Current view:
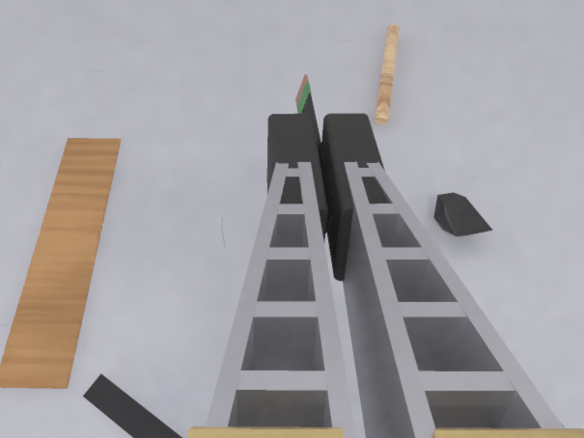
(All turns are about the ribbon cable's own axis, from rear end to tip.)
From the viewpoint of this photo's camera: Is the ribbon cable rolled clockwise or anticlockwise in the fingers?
Clockwise
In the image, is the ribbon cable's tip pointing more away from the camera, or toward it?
Away
